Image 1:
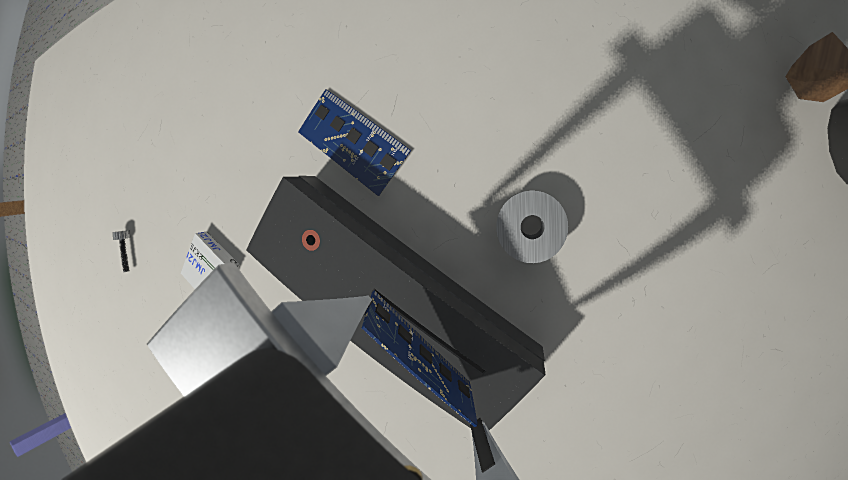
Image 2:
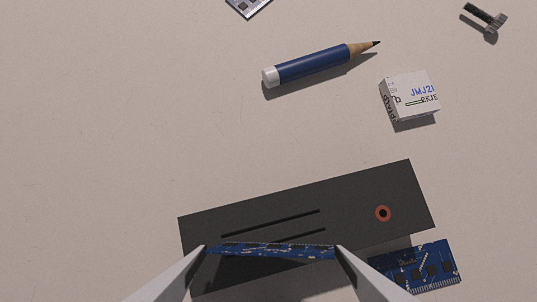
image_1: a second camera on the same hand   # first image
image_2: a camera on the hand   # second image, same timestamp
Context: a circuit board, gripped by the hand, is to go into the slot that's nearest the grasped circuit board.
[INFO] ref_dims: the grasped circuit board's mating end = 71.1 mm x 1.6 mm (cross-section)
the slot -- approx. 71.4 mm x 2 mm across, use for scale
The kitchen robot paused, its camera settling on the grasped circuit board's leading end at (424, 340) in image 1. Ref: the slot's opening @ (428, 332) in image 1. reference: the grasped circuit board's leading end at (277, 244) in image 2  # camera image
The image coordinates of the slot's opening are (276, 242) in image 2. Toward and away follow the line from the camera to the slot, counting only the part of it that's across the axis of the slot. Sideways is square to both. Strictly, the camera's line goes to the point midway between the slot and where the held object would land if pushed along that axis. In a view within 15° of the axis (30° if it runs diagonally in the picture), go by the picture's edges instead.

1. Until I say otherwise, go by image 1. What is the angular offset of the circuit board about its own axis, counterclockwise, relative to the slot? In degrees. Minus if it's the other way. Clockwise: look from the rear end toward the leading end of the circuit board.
-15

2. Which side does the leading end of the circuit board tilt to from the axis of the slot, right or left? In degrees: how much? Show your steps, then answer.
Leading end at (424, 340)
30 mm back along its center line: (424, 377)
If it were straight, that would be at (407, 368)
The difference has a component of 19.6 px right
At about 2.4 px/mm, that's 19.6 / 2.4 = 8.2 mm
Its rear end leans asin(8.2 / 30) = 16° that way, so its leading end points left
Answer: 16 degrees left

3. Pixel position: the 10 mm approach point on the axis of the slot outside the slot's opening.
(424, 340)

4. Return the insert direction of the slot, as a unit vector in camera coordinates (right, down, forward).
[0.23, -0.12, 0.96]

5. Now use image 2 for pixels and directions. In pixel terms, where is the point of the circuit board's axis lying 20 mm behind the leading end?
(271, 250)

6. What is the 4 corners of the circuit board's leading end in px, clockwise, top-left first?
(227, 241), (331, 244), (331, 247), (227, 243)

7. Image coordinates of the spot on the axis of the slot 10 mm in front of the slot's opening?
(277, 244)

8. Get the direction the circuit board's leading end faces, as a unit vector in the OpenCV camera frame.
[0.21, 0.17, 0.96]

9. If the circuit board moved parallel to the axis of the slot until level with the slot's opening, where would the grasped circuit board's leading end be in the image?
(276, 243)

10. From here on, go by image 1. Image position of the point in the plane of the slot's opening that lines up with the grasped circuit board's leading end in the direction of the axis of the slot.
(428, 332)

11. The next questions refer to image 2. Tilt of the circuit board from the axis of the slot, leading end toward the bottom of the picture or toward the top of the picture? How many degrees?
5 degrees up

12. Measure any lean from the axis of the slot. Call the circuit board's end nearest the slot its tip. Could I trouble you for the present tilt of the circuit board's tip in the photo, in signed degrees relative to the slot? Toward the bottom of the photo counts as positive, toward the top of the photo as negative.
-5°
